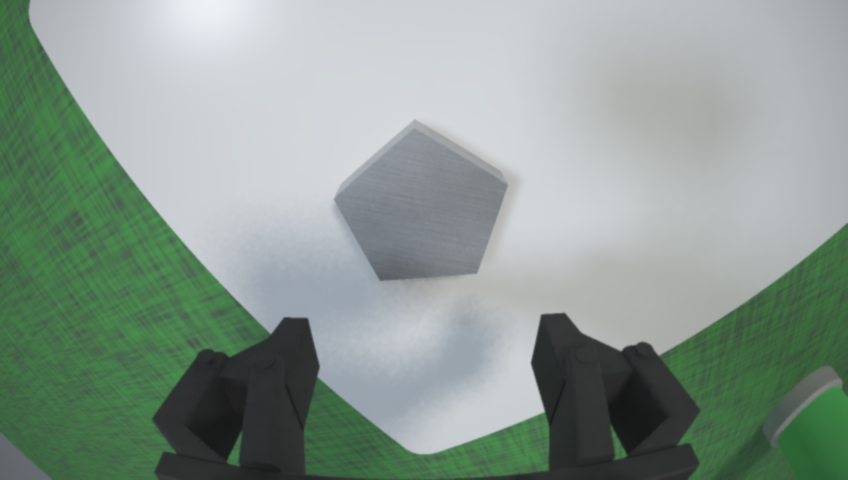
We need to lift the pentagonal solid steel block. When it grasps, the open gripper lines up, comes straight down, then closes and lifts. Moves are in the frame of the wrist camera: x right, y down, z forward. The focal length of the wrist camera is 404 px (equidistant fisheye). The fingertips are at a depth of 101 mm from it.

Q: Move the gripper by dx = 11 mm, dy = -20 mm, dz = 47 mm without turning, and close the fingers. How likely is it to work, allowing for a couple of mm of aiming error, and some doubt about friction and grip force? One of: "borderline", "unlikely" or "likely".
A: borderline

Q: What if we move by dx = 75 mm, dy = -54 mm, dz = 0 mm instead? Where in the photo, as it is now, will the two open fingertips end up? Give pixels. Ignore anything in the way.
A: (594, 141) and (743, 154)

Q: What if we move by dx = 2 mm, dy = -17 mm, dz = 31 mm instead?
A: (344, 271) and (518, 268)
